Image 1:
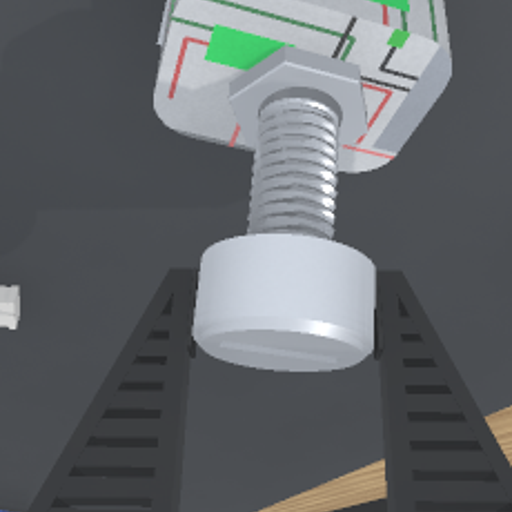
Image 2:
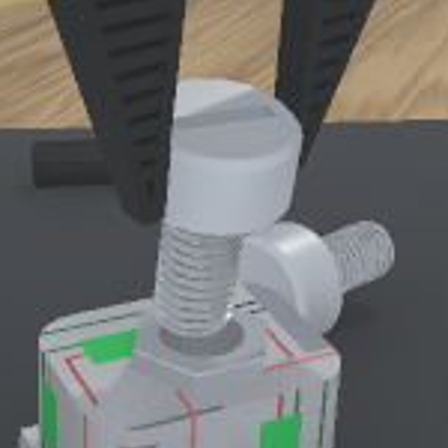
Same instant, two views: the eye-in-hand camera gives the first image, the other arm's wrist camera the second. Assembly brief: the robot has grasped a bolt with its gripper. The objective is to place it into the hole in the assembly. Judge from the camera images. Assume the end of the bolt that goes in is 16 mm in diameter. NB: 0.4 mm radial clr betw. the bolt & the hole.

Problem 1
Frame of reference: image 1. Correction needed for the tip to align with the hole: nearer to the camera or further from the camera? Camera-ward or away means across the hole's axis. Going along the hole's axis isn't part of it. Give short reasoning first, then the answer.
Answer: Image 1: tip at (299, 119), hole at (300, 117)
Image 2: tip at (190, 312), hole at (201, 333)
Let g be the gap along the axis, d the offset away from image 1's camera, and s the offset to the right in image 1
s ≈ -0.2 mm
In image 1 it looks 0.4 mm out along the axis: 0.74 g + 0.67 d = 0.4
In image 2 it looks 4.0 mm out along the axis: 0.84 g - 0.38 d + 0.38 s = 4.0
Solving: g = 3.4 mm, d = -3.2 mm
Answer: Further
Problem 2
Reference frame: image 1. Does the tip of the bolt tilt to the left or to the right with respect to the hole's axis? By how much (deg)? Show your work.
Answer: Tip at (299, 119)
30 mm back along its center line: (288, 265)
If it were straight, that would be at (295, 253)
The difference has a component of 7.4 px to the left
At about 5.79 px/mm, that's 7.4 / 5.79 = 1.3 mm
Its rear end leans asin(1.3 / 30) = 2° that way, so its tip points to the right
Answer: Right, 2°
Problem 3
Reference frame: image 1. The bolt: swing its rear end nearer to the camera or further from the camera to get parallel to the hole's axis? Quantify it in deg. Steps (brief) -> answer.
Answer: Tip at (299, 119)
30 mm back along its center line: (288, 265)
If it were straight, that would be at (295, 253)
The difference has a component of 14.1 px further from the camera
At about 2.97 px/mm, that's 14.1 / 2.97 = 4.7 mm
Its rear end leans asin(4.7 / 30) = 9° that way, so its tip points nearer to the camera
Answer: Nearer, 9°
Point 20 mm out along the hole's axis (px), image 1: (298, 199)
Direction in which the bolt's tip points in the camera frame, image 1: [0.07, -0.92, 0.38]
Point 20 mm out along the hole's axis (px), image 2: (206, 244)
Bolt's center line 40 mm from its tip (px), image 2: (216, 143)
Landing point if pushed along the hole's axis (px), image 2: (190, 327)
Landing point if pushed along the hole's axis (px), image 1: (299, 106)
